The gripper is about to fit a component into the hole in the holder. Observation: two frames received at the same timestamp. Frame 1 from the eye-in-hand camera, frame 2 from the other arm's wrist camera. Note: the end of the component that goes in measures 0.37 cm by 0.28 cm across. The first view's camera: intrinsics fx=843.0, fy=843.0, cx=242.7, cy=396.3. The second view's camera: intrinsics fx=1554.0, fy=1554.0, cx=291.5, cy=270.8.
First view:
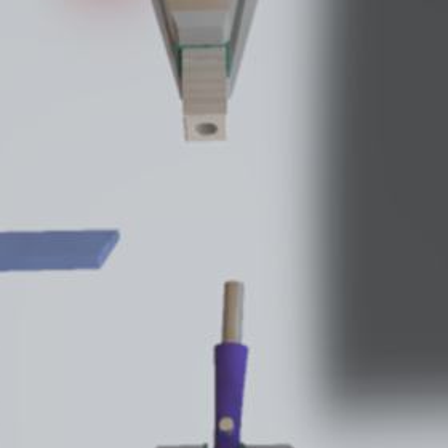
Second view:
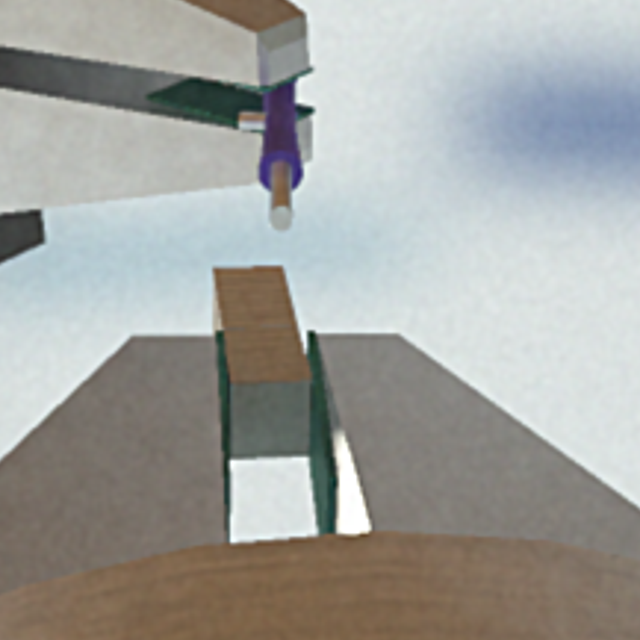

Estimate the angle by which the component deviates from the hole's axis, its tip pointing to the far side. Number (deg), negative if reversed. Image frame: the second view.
3
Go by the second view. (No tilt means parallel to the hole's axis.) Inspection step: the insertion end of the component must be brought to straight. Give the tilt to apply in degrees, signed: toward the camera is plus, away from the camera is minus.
3°
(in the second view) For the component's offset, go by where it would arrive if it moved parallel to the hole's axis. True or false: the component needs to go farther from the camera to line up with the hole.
False
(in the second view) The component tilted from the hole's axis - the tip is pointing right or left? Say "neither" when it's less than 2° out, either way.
Left
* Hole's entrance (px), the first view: (206, 129)
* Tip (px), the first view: (234, 284)
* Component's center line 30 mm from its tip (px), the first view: (226, 442)
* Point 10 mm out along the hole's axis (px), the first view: (207, 172)
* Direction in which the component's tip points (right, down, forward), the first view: [0.04, -0.96, 0.29]
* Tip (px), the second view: (281, 219)
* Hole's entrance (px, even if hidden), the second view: (246, 300)
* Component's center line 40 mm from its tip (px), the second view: (279, 87)
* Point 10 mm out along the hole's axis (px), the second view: (238, 258)
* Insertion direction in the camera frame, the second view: [0.12, 0.44, -0.89]
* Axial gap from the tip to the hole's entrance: 29.8 mm
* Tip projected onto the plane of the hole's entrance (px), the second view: (312, 334)
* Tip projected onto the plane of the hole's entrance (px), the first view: (229, 153)
